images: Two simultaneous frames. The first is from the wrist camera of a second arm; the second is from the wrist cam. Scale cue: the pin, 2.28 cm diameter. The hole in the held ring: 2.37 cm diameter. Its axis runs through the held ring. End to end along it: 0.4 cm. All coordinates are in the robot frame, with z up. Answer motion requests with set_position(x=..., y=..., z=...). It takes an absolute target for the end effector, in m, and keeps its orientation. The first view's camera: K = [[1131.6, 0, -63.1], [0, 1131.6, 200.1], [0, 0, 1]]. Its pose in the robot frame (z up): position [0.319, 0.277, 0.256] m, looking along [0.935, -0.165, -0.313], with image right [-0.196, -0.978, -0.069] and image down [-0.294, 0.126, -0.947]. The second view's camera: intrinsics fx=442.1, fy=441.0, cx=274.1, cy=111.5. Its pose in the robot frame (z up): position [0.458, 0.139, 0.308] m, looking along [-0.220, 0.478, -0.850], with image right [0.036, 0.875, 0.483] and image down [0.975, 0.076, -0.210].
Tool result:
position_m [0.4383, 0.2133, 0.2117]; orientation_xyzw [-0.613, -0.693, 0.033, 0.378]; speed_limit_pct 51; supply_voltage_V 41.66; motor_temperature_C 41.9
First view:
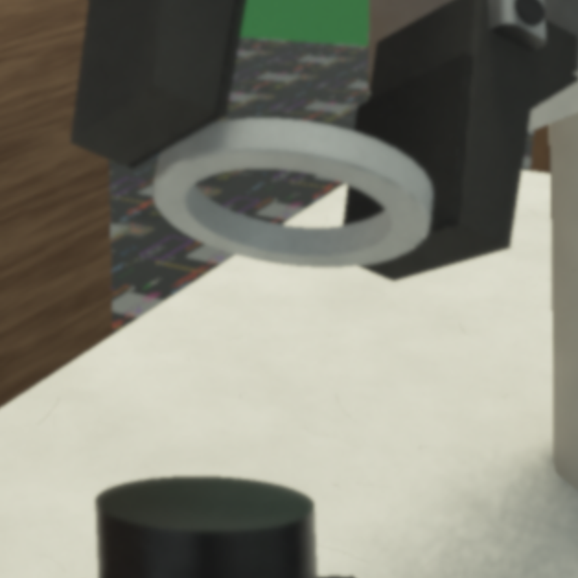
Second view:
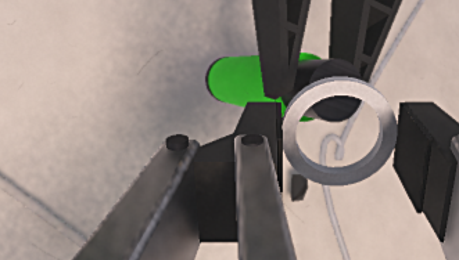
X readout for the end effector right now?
0.4383 m

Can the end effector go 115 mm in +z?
set_position(x=0.4383, y=0.2133, z=0.3267)

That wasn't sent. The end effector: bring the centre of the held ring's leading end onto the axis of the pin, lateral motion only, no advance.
set_position(x=0.4282, y=0.2295, z=0.2166)
